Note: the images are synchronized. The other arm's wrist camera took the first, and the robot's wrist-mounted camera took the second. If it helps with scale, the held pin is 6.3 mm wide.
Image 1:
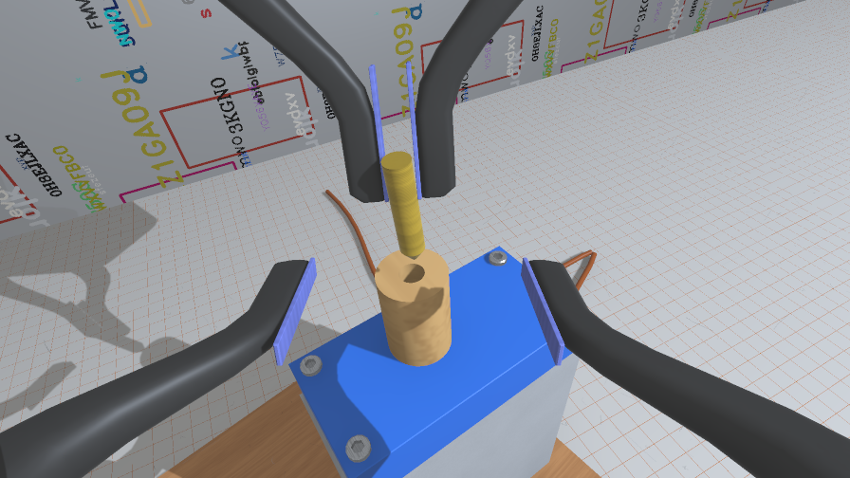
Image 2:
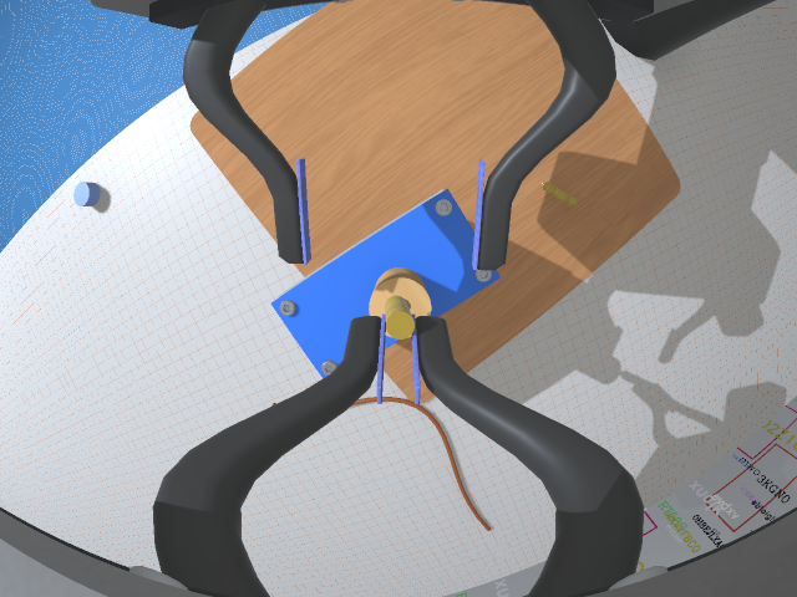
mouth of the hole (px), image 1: (411, 273)
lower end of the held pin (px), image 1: (414, 257)
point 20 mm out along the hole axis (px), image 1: (404, 215)
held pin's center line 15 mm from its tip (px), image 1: (406, 212)
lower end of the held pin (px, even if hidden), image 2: (395, 304)
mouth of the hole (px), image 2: (400, 308)
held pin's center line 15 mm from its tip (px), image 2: (397, 313)
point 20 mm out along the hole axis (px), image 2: (400, 324)
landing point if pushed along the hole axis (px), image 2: (395, 298)
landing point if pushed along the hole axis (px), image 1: (417, 281)
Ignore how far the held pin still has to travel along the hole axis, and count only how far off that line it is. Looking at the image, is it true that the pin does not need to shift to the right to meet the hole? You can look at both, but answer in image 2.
No
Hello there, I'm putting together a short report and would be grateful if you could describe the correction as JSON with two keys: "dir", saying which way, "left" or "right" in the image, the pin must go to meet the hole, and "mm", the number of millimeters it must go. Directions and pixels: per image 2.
{"dir": "right", "mm": 1}
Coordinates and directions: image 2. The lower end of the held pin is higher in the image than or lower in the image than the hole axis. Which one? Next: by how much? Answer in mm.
3 mm higher
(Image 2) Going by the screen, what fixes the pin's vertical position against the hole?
Bring it lower
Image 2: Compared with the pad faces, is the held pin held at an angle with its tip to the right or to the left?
left
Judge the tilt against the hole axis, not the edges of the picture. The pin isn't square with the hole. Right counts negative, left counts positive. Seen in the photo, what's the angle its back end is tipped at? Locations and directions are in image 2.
-3°
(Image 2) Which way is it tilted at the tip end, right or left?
left
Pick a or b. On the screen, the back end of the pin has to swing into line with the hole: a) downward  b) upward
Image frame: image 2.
a
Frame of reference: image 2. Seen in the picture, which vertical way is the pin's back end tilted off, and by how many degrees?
Up, 3°
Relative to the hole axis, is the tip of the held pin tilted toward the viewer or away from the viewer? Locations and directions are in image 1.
away
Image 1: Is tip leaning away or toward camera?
away
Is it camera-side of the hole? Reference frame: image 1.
Yes.
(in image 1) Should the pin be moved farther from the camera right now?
Yes
